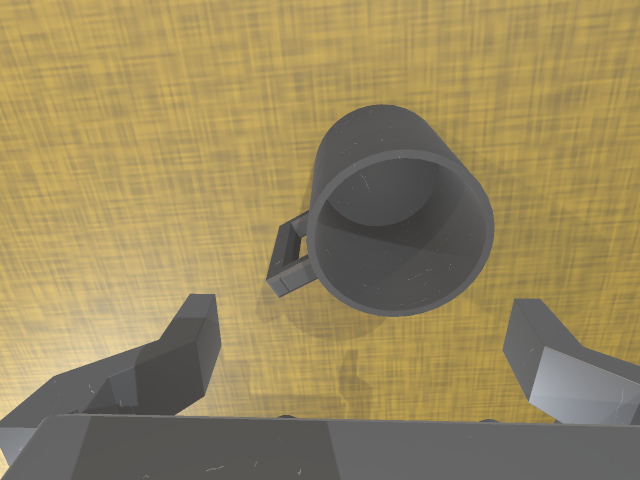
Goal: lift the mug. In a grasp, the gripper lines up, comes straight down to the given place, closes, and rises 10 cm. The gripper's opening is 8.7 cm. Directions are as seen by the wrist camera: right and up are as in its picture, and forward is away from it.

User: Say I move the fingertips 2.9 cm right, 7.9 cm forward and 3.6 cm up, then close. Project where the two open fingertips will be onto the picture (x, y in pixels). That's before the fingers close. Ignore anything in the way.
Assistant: (316, 216) and (499, 218)

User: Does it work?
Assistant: No
